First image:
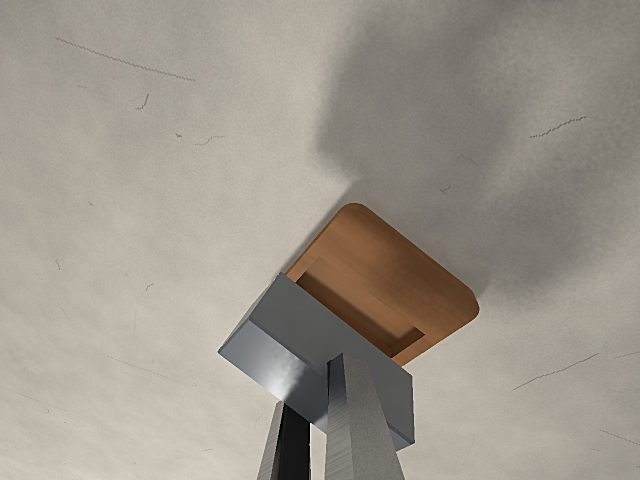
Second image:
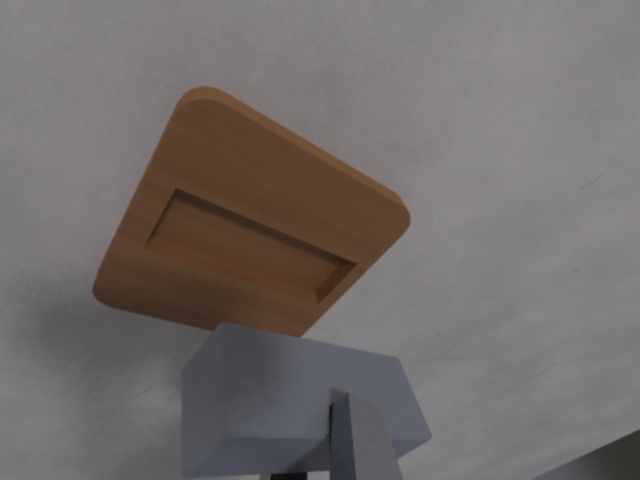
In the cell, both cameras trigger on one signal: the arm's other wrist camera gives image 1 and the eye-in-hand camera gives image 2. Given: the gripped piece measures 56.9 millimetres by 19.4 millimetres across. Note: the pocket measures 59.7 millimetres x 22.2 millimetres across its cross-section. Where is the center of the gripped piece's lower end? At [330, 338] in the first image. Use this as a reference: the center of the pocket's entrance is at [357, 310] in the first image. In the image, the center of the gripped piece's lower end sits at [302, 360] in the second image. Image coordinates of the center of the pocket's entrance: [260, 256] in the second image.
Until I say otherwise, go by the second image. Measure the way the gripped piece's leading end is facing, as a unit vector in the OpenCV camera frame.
[-0.24, -0.69, 0.68]
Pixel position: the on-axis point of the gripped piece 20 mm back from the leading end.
[320, 438]
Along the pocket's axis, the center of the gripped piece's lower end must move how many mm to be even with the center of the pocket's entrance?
29.6 mm
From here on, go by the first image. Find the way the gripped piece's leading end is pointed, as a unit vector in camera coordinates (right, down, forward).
[0.24, -0.41, 0.88]
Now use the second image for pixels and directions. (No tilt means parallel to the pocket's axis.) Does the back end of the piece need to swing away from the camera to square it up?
No
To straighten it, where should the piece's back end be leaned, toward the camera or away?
It should be leaned toward the camera.
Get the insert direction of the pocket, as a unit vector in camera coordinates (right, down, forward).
[-0.19, -0.67, 0.72]
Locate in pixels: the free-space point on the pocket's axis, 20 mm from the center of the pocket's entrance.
[265, 309]
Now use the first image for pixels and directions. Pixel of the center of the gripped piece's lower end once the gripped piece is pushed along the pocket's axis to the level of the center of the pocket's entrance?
[341, 287]
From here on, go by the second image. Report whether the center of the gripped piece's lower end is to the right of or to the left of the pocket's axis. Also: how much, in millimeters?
right, 7.5 mm
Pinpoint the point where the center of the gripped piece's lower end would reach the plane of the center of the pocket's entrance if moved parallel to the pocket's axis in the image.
[287, 279]
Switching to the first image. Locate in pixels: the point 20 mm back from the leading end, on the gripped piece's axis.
[316, 386]
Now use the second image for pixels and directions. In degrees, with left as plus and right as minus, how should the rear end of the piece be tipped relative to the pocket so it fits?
+3°
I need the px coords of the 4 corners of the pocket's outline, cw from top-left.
[175, 187], [357, 263], [318, 304], [143, 248]
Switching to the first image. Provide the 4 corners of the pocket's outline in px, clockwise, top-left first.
[319, 255], [425, 334], [391, 358], [290, 287]
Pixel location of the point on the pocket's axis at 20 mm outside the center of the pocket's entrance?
[353, 344]
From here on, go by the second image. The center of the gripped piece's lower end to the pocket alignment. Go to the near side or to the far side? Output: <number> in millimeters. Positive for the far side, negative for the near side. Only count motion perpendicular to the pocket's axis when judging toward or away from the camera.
-11.7
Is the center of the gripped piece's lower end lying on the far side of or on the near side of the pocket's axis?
far side
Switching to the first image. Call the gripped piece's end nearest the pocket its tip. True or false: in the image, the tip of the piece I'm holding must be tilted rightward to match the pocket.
False
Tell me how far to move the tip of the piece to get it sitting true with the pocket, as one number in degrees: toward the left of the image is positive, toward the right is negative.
3°
